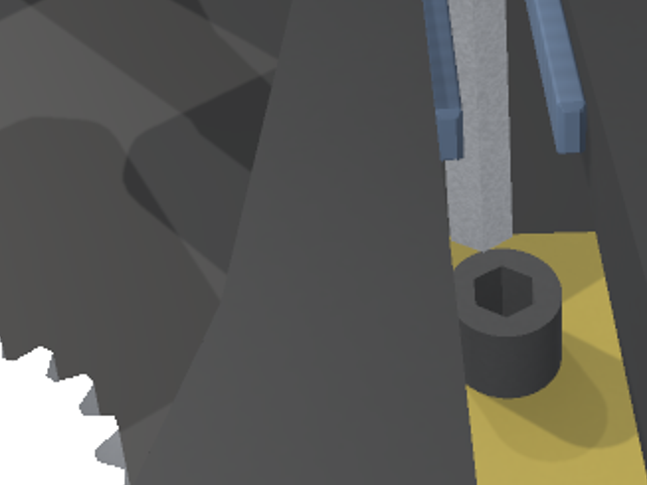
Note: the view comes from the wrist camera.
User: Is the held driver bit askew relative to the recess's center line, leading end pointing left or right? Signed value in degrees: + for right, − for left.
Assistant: 0.6
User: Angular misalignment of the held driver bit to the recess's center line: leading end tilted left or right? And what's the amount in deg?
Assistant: Right, 0.6°
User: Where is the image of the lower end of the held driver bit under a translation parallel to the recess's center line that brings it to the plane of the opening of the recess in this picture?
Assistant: (483, 339)
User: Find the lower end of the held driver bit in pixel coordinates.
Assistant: (480, 228)
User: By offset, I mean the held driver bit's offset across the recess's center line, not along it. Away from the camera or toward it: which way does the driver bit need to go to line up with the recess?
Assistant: away
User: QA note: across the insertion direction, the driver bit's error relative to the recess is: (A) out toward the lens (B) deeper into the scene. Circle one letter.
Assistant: A
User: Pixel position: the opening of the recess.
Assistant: (504, 291)
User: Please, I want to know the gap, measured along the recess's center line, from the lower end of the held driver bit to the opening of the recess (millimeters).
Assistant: 15.4 mm
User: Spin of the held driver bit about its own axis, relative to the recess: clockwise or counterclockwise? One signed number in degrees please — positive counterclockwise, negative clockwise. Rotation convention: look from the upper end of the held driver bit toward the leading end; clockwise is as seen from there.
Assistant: 2.1
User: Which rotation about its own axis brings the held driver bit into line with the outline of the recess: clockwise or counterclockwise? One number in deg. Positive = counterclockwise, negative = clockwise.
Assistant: -2.1
